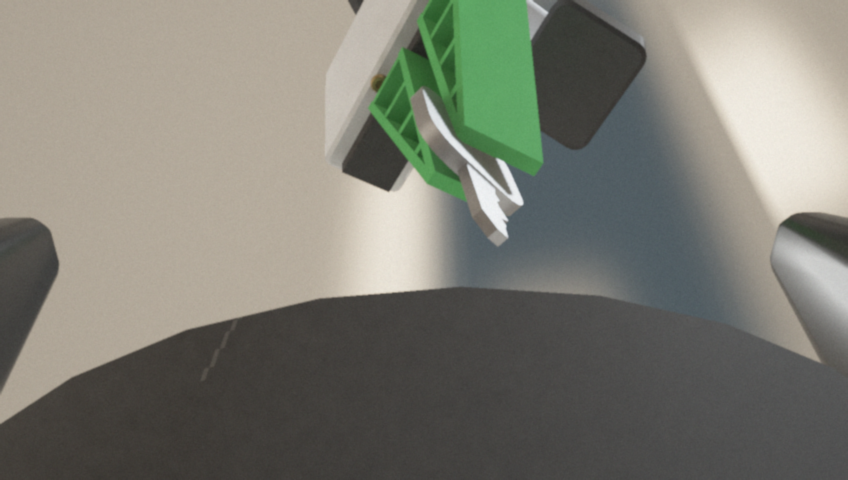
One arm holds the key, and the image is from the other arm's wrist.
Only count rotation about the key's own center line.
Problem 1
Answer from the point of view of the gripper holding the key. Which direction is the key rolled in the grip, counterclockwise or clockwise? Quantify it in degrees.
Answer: 16° counterclockwise
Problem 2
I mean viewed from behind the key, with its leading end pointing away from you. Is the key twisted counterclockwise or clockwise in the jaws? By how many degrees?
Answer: 16° counterclockwise
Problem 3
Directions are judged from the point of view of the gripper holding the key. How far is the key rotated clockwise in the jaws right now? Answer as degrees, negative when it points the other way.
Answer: -16
